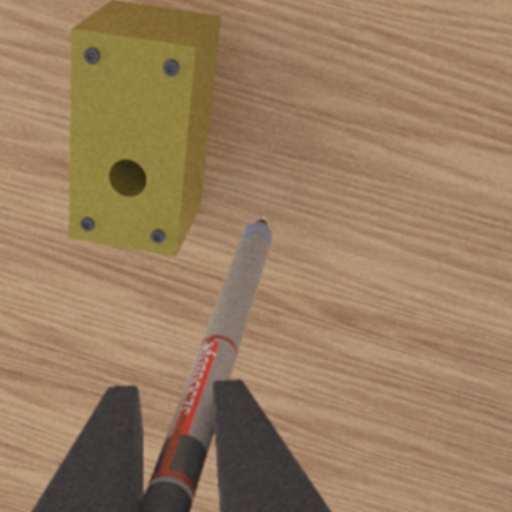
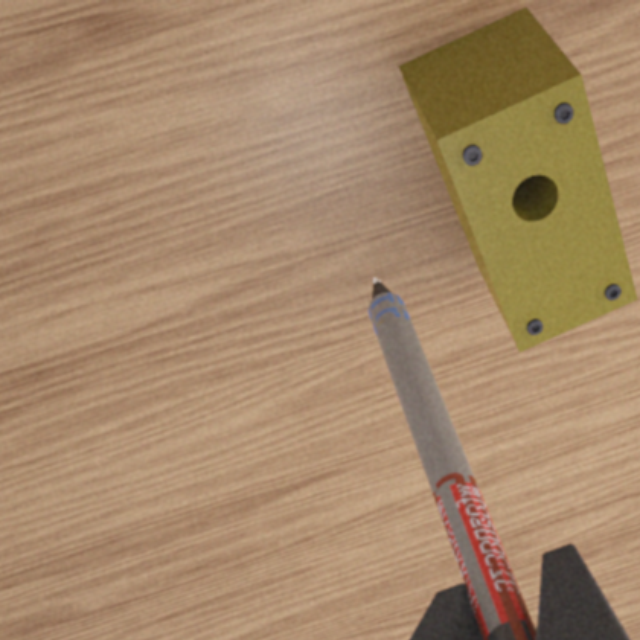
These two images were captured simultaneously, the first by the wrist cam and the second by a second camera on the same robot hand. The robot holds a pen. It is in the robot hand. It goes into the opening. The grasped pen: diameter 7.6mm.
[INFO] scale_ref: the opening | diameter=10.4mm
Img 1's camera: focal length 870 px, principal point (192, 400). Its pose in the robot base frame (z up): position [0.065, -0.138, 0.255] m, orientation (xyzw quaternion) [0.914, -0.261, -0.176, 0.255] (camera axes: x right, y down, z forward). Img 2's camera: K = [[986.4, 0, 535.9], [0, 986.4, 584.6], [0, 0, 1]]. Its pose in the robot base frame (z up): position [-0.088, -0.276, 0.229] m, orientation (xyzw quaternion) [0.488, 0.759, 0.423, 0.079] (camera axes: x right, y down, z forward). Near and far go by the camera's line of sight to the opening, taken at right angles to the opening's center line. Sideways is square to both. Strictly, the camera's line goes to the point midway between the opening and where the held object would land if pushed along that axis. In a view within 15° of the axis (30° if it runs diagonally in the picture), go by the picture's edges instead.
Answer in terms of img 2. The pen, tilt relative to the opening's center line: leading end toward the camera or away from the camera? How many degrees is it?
0°
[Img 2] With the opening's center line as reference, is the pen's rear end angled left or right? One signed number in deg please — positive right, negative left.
1
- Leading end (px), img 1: (263, 218)
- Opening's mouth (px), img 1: (127, 178)
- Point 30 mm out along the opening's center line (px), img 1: (96, 222)
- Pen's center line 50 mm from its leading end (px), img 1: (232, 310)
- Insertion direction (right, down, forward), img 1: [0.19, -0.56, 0.81]
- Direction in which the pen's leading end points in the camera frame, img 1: [0.20, -0.56, 0.81]
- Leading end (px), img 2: (375, 279)
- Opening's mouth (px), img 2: (535, 198)
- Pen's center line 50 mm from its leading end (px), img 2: (431, 426)
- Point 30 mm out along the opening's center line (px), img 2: (580, 272)
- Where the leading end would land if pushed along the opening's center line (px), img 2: (369, 264)
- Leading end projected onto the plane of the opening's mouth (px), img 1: (266, 209)
